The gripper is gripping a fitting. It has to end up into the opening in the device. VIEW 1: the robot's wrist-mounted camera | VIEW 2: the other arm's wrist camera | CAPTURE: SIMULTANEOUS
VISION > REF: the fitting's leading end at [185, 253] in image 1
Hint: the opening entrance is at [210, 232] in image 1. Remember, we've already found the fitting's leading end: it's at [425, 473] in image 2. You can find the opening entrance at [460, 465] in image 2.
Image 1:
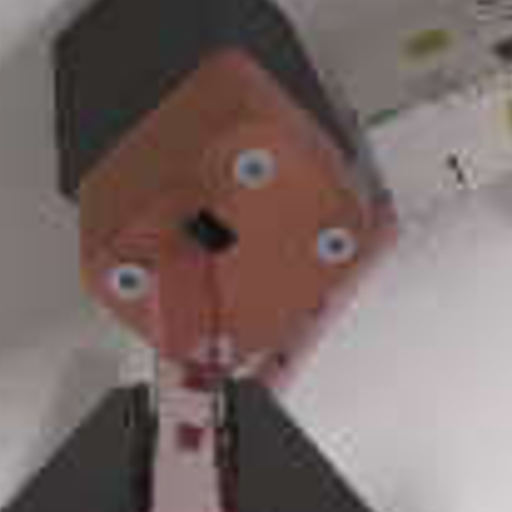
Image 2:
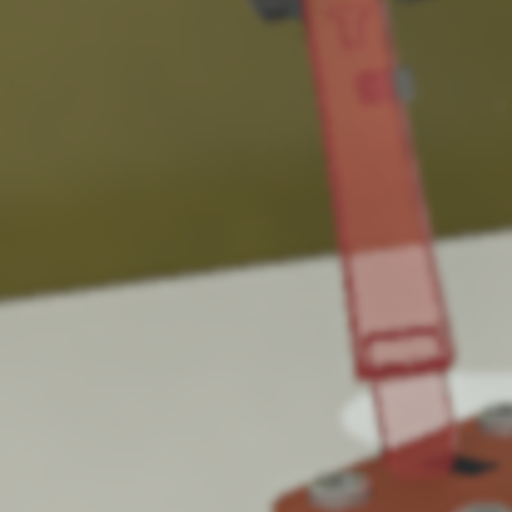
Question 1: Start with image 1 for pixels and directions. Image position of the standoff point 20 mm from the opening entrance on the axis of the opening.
[229, 309]
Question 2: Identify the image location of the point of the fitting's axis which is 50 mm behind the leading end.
[187, 461]
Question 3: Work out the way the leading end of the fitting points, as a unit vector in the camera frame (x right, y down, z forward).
[-0.01, -0.49, 0.87]
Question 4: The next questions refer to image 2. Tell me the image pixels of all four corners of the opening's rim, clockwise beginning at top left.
[416, 465], [447, 452], [503, 464], [473, 478]
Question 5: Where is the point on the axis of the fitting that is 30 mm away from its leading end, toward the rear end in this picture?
[364, 118]
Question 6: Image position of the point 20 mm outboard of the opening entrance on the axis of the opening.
[444, 236]
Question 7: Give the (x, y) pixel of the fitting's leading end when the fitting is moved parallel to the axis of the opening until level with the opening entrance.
[425, 478]
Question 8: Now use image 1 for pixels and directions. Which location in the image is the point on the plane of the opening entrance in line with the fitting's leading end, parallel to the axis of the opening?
[185, 252]
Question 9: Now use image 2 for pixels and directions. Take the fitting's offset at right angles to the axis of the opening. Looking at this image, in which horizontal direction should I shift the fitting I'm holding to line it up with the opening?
To the right.
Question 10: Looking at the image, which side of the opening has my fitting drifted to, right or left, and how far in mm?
Left, 3.0 mm
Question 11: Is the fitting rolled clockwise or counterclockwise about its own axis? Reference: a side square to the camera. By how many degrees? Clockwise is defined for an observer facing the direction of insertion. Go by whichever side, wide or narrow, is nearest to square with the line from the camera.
Unclear from this view: probably between 22 deg clockwise and 10 deg counterclockwise. A closer look or another angle would help.
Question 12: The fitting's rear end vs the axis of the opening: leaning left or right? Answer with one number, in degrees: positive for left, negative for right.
5
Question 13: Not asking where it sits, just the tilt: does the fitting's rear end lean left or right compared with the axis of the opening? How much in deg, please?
Left, 5 deg
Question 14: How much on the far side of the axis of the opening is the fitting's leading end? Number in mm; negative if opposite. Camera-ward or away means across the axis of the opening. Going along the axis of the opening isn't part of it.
-2.8
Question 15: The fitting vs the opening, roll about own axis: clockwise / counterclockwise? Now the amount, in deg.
Counterclockwise, 35 deg
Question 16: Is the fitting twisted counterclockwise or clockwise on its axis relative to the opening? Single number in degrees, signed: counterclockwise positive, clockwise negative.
35
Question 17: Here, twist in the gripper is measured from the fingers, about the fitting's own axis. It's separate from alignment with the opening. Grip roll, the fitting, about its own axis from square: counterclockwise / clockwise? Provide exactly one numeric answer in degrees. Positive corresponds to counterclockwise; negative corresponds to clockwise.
-14
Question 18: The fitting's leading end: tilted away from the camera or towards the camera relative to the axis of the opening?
Towards
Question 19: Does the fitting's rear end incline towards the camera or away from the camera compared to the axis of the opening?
Away
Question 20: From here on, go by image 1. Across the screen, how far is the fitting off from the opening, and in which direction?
3.7 mm to the left
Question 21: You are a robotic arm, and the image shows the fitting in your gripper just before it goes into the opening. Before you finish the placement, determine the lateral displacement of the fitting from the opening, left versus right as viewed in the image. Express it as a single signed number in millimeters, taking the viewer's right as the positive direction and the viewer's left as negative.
-3.7 mm
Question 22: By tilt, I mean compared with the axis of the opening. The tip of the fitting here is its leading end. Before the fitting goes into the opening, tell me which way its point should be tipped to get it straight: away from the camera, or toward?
Toward
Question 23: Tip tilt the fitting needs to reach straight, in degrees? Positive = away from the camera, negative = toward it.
-4°
